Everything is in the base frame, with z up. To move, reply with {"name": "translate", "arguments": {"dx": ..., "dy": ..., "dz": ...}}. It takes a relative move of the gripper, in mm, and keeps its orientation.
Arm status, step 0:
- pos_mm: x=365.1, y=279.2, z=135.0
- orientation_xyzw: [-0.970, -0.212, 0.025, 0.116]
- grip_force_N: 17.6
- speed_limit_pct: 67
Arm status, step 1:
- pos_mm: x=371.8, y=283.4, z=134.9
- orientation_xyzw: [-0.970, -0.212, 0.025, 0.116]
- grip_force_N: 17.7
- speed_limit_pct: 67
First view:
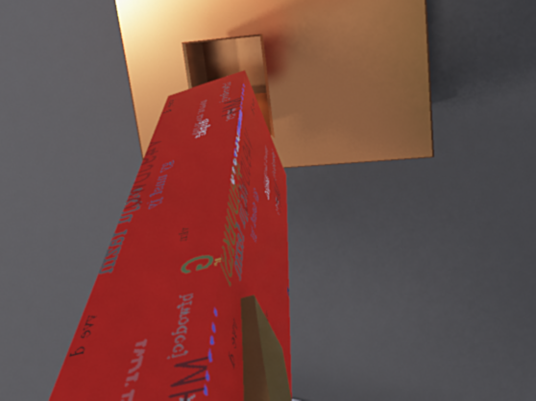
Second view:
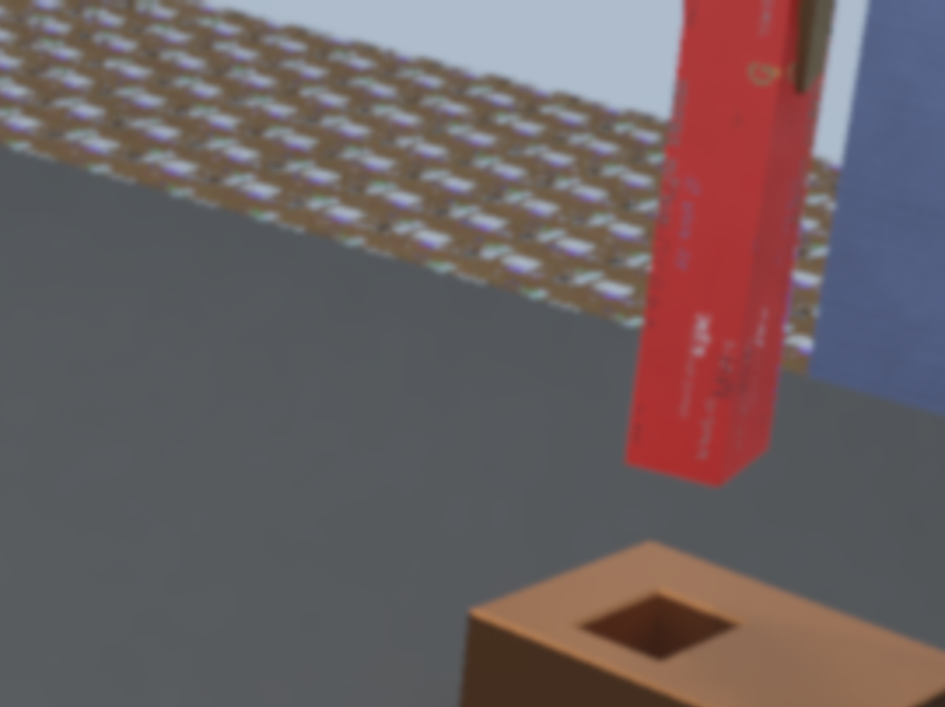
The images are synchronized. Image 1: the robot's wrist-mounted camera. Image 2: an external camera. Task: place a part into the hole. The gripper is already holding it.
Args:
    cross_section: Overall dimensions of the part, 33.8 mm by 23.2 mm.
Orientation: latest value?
[-0.970, -0.212, 0.025, 0.116]
